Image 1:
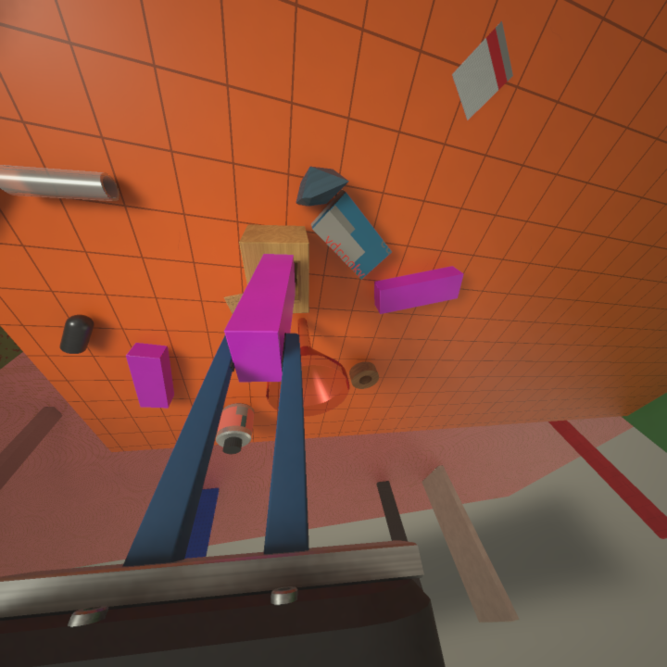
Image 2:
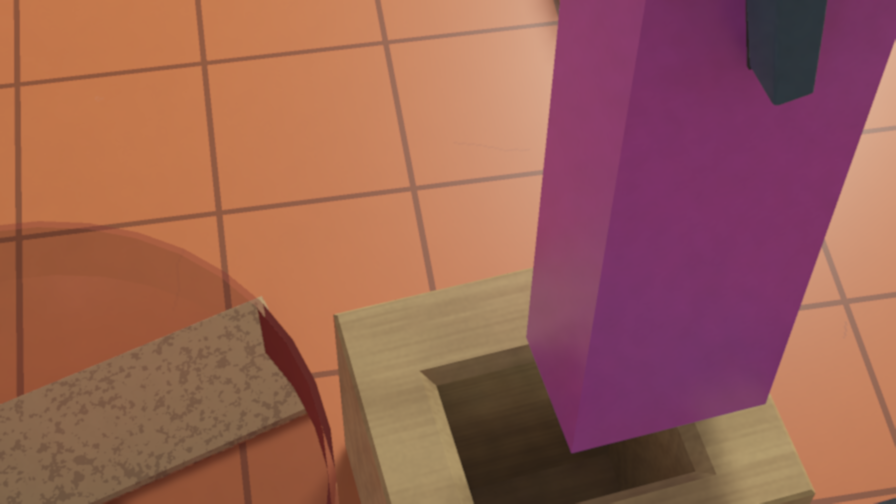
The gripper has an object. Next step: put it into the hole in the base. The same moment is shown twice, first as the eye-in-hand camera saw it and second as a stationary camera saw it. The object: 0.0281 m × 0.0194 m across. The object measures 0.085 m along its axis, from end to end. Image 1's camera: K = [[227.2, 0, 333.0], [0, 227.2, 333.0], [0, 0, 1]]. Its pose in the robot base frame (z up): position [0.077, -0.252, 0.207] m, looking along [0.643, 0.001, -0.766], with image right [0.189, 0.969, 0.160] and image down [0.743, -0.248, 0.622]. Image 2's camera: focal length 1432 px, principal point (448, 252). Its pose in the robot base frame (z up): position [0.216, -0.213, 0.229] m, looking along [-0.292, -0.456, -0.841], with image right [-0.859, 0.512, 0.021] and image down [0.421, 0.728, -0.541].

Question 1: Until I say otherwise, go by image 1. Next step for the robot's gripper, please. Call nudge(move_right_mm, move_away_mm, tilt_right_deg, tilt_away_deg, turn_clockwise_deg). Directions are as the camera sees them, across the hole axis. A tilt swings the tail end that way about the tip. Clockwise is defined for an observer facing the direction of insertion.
nudge(2.2, 11.0, 5, 1, 0)
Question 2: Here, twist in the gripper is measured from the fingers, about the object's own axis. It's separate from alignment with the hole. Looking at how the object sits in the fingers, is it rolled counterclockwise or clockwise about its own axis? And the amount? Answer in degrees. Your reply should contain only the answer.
0 degrees
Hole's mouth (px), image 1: (283, 283)
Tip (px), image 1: (280, 274)
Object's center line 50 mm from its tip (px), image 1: (269, 312)
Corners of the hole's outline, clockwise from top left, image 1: (265, 263), (297, 263), (299, 301), (270, 302)
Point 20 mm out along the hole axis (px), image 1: (282, 296)
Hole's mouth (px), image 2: (565, 421)
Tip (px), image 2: (643, 371)
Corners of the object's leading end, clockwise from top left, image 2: (525, 338), (710, 295), (765, 405), (571, 454)
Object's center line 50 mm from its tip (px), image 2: (698, 125)
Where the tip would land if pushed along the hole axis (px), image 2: (636, 396)
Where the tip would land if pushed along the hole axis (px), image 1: (280, 269)
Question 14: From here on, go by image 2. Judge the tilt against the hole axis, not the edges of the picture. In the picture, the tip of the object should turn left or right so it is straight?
left
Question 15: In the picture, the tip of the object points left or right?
right
